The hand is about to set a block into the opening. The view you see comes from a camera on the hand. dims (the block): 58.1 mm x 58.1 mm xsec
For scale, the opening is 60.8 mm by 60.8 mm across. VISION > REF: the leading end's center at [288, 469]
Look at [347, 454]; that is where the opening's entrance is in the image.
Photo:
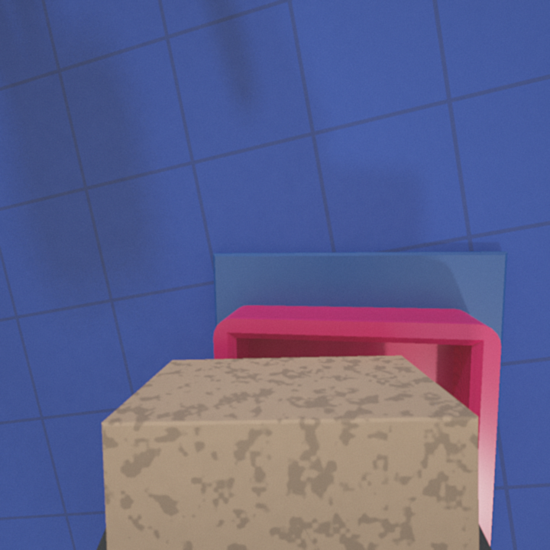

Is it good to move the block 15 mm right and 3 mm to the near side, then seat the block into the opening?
No. Tilt the block's back end 8° left and 5° to the far side, pivoting on its leading end. Then make that move, and slide it straight in.

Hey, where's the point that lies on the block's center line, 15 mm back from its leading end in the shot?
[289, 507]

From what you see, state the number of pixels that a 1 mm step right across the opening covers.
3.8

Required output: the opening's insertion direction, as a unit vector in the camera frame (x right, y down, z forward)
[0.16, -0.11, 0.98]

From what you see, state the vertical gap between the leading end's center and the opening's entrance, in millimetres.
6

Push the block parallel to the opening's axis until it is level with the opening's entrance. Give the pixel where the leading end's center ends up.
[291, 455]
